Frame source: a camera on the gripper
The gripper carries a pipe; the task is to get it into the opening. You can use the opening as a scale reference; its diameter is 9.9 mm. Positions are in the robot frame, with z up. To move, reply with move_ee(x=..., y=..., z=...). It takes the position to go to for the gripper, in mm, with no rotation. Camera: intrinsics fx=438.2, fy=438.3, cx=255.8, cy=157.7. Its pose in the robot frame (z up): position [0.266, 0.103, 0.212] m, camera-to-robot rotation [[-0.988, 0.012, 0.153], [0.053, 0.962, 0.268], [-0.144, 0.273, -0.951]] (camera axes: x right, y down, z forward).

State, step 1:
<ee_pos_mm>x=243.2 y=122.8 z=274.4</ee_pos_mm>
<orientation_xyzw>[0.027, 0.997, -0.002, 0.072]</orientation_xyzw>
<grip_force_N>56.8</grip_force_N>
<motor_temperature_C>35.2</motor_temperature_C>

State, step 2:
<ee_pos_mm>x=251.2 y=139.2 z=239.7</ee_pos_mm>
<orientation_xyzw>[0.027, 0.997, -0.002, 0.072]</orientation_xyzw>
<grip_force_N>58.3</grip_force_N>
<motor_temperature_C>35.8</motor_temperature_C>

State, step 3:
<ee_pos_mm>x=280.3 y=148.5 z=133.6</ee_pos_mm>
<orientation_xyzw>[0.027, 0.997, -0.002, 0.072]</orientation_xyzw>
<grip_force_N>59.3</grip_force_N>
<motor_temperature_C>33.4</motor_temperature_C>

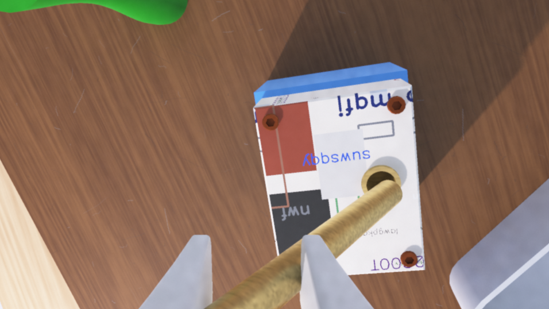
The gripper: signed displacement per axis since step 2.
x=29.1 y=9.3 z=-106.1
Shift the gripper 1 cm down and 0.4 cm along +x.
move_ee(x=284.3, y=148.5, z=123.6)
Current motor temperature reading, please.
33.4 C
